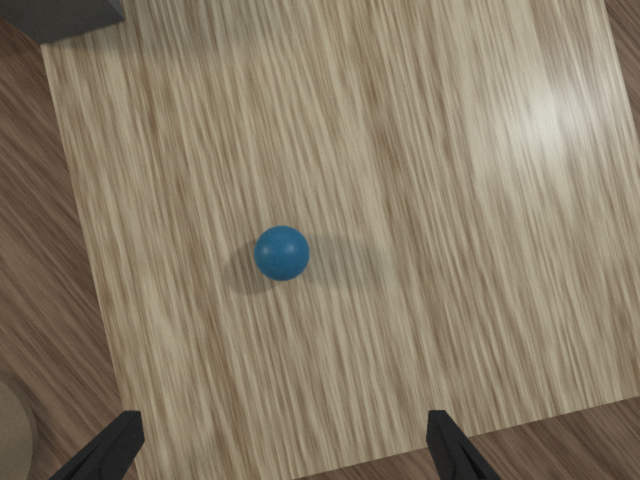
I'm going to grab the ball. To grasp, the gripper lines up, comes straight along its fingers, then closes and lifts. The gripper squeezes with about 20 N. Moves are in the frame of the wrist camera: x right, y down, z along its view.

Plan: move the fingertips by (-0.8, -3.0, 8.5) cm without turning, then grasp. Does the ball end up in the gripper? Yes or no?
No

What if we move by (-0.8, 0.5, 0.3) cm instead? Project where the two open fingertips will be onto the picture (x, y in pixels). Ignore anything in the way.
(122, 437) and (398, 436)

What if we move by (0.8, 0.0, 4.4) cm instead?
(214, 369) and (412, 369)

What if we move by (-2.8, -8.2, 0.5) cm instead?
(61, 157) and (333, 157)

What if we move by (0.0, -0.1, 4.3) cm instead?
(194, 368) and (395, 367)
